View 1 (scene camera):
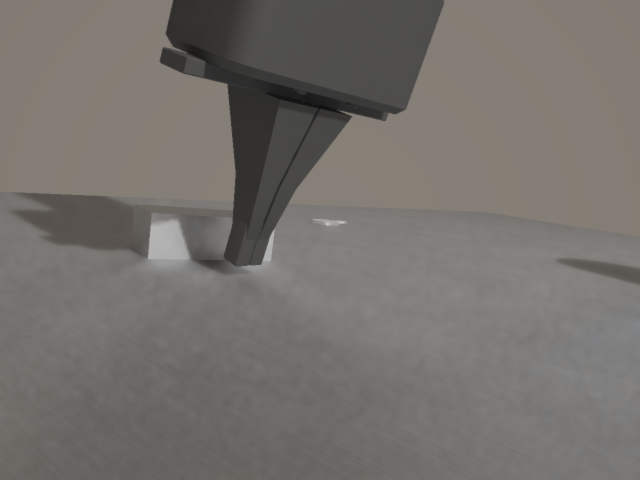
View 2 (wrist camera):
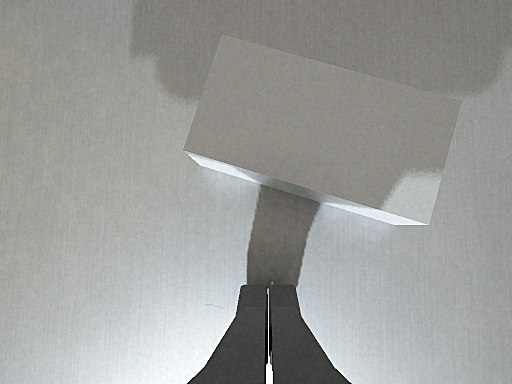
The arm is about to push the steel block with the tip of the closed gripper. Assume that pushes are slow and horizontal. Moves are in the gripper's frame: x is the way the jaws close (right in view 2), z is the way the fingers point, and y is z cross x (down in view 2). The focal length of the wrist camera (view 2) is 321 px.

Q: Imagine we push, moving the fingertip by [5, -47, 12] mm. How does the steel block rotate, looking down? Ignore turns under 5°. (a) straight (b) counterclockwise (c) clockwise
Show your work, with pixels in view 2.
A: The push goes from [268, 300] to [280, 146].
In view 2, it goes mostly up.
The center of mass is at [315, 137]. Projected to the push's height, it's at [312, 141].
The push's line passes left of the center of mass.
Pushing up, left of the center of mass, turns it clockwise.
Answer: c

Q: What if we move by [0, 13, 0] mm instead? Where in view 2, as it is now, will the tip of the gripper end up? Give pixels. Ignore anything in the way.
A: [268, 338]

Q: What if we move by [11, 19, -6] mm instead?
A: [305, 369]
